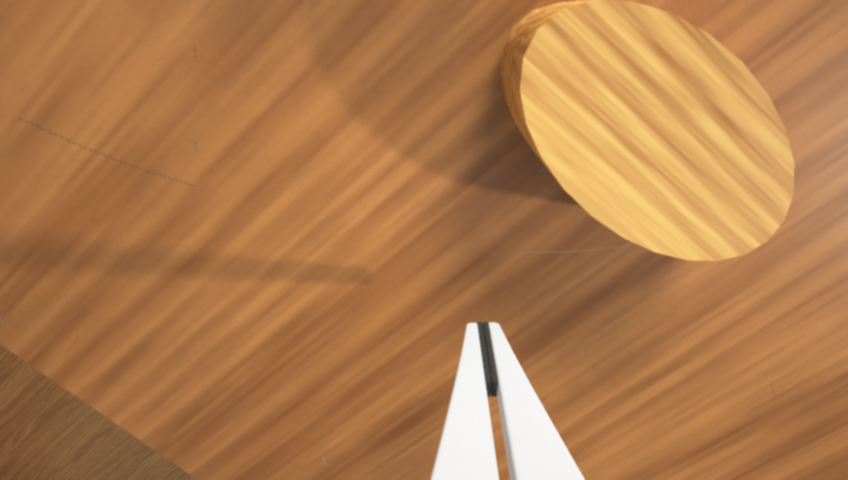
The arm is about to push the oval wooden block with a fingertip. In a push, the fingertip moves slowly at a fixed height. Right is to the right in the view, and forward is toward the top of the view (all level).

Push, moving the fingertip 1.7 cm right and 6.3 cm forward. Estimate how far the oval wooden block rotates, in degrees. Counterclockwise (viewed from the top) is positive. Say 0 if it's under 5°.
-20

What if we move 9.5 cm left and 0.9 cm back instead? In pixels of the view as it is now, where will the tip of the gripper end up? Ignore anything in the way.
[179, 353]

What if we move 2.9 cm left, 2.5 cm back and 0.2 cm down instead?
[392, 388]
